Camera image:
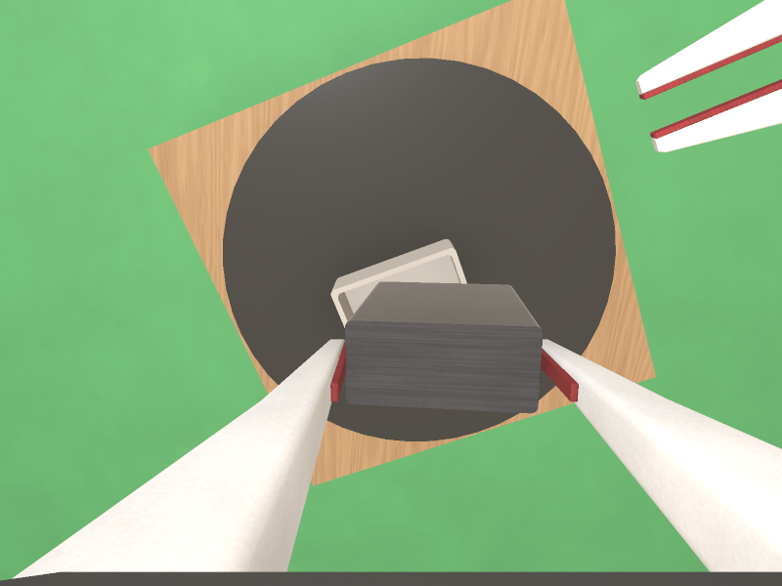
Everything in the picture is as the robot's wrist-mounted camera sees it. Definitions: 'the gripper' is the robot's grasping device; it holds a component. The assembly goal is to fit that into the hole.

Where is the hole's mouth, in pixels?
(402, 300)
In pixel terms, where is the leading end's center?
(443, 313)
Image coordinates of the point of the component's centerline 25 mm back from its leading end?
(442, 328)
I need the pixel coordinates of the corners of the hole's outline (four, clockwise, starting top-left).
(336, 294), (451, 253), (468, 305), (357, 344)
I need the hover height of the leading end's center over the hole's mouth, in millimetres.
28
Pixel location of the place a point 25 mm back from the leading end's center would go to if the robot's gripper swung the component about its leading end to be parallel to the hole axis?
(449, 334)
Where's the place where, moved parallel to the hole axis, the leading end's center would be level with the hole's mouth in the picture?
(437, 294)
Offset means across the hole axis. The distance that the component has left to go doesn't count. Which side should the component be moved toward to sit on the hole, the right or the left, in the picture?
left
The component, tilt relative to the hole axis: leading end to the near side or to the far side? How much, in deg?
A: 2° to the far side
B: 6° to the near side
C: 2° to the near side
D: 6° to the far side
D
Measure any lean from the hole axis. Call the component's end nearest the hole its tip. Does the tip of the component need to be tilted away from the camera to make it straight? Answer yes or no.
no
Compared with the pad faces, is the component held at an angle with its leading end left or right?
Right
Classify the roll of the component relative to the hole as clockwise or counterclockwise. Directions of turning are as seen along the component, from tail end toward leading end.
Clockwise
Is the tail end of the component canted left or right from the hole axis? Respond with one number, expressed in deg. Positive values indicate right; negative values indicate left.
-5
